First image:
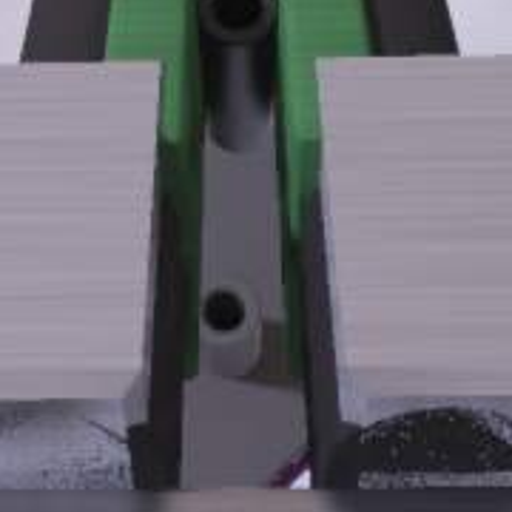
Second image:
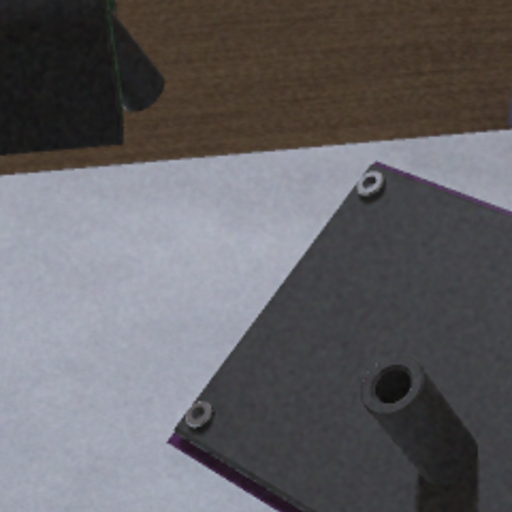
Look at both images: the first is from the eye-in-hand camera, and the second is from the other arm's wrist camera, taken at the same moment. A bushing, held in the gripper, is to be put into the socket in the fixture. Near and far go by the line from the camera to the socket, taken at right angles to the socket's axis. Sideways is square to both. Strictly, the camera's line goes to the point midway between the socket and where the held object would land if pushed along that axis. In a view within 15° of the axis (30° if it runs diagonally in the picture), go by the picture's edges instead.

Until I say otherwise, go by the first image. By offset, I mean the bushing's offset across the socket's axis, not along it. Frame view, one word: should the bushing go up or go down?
up

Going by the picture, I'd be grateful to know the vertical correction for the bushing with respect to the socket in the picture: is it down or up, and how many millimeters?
Up, 1 mm

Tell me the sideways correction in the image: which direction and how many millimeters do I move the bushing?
Left, 3 mm

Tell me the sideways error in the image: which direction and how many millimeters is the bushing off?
Right, 3 mm

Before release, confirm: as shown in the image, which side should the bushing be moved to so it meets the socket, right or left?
Left
